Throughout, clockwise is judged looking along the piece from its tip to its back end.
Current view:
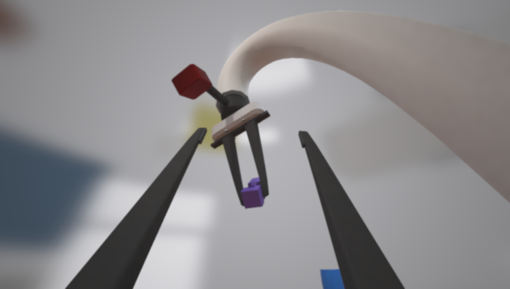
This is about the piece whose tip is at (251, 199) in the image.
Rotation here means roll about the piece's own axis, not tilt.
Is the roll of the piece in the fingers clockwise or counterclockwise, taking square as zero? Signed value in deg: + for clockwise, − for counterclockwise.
15

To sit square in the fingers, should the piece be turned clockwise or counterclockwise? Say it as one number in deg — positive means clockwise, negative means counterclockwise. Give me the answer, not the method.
-15

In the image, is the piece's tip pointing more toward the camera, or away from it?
toward
